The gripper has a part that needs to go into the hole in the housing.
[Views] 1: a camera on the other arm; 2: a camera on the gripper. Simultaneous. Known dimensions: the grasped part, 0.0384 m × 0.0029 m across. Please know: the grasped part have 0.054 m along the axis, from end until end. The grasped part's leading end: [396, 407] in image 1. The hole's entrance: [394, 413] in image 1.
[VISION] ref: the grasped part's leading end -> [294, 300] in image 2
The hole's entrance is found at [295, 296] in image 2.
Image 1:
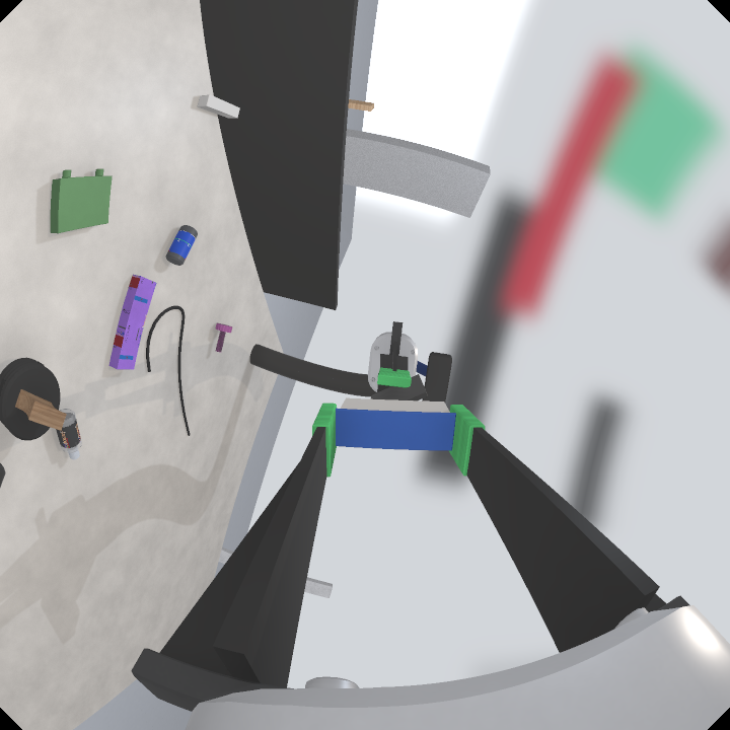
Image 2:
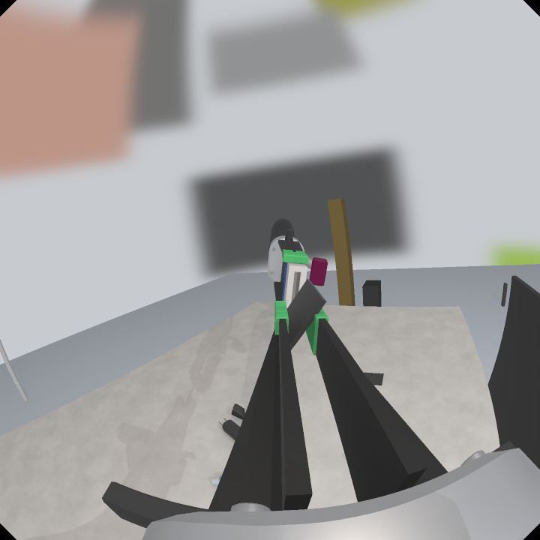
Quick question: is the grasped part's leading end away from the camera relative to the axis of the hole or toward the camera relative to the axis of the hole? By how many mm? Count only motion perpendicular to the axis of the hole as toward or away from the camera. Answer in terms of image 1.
Away, 2.2 mm
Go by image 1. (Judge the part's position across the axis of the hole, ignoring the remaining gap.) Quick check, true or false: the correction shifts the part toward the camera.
True
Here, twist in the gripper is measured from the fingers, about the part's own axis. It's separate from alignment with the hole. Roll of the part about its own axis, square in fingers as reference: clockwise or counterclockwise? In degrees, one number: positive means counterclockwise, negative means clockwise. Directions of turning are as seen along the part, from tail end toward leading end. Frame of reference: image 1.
-32
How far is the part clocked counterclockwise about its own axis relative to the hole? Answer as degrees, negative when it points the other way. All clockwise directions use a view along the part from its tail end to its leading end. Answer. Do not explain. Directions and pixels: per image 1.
-27
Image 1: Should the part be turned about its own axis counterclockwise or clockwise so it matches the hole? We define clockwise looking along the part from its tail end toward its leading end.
Counterclockwise
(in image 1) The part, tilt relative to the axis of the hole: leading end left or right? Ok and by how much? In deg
0°
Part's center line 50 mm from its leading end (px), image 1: [395, 387]
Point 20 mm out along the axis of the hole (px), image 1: [394, 403]
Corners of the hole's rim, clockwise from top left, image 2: [294, 272], [300, 272], [295, 319], [289, 319]
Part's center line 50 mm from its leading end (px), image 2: [302, 326]
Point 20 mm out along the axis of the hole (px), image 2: [297, 303]
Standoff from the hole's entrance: 17.8 mm
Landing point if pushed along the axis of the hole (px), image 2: [292, 294]
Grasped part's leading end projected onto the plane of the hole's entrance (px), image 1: [396, 417]
